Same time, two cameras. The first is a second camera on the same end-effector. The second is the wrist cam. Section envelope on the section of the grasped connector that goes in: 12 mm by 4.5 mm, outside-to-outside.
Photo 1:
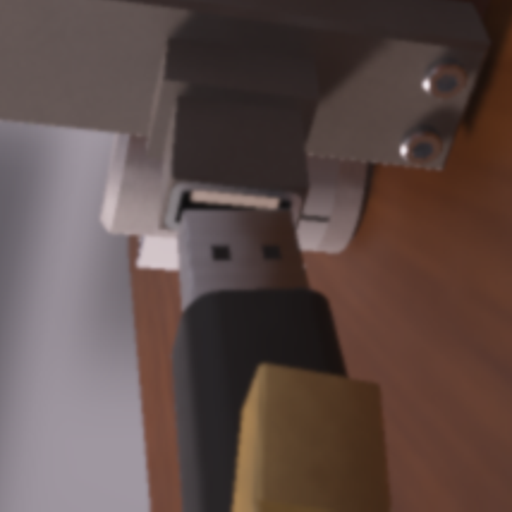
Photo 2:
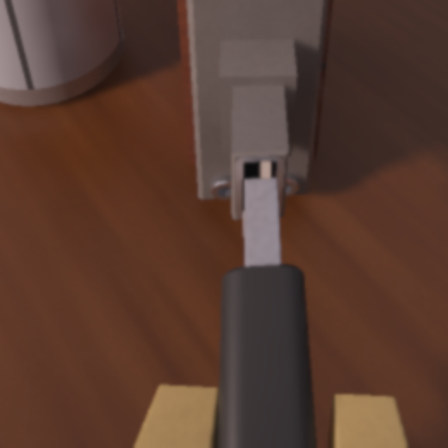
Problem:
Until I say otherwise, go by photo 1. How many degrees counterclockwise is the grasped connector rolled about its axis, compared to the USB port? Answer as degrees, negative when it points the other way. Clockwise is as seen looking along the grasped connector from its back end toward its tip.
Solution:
0
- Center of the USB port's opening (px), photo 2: (259, 188)
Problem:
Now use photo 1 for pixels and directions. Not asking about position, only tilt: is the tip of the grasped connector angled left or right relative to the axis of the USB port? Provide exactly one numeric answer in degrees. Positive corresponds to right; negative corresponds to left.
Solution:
-7
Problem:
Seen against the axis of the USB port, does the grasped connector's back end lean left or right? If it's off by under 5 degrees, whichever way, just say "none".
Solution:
Right
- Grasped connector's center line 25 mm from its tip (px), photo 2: (265, 408)
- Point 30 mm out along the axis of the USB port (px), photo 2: (265, 433)
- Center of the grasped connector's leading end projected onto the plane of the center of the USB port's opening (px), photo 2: (259, 188)
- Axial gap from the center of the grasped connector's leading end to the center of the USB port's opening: 1.7 mm
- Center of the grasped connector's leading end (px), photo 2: (260, 199)
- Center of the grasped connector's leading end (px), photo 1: (234, 223)
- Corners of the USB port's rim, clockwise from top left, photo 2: (242, 161), (277, 160), (274, 213), (242, 214)
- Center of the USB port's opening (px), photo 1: (234, 211)
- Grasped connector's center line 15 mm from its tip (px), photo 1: (255, 354)
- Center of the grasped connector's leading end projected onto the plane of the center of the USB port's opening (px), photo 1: (234, 211)
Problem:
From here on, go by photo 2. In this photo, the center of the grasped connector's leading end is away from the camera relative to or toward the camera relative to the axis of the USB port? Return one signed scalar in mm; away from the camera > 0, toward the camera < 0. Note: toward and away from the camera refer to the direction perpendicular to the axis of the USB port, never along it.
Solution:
0.0
